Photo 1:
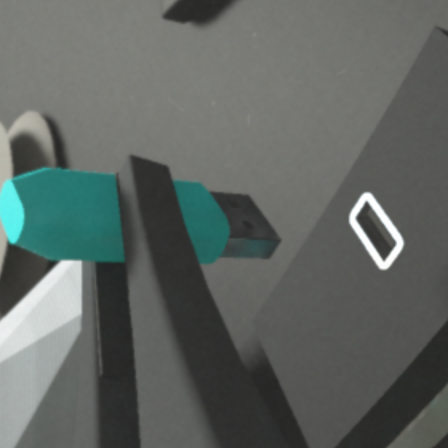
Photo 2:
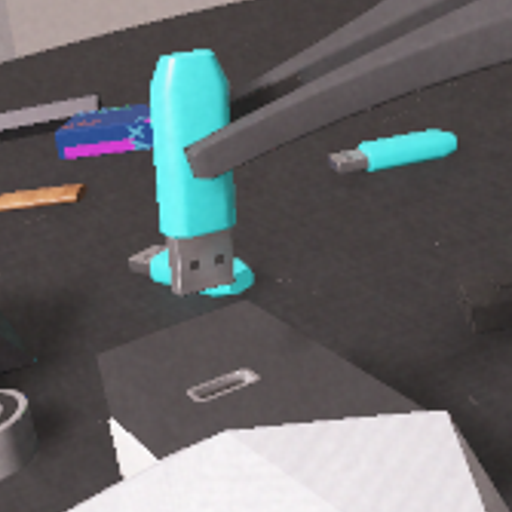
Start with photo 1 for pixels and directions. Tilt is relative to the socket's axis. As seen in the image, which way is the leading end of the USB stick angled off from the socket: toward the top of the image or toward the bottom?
top
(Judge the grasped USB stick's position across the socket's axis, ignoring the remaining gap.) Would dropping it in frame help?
No
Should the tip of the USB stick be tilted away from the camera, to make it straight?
No
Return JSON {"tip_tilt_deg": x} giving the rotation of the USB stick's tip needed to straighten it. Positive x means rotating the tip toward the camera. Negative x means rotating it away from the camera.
{"tip_tilt_deg": 6}
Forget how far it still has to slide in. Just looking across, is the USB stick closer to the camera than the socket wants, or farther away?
farther away
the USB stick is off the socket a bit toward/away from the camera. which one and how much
away, 3.8 mm
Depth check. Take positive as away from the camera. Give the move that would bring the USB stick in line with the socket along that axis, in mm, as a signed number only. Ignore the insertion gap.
-3.8
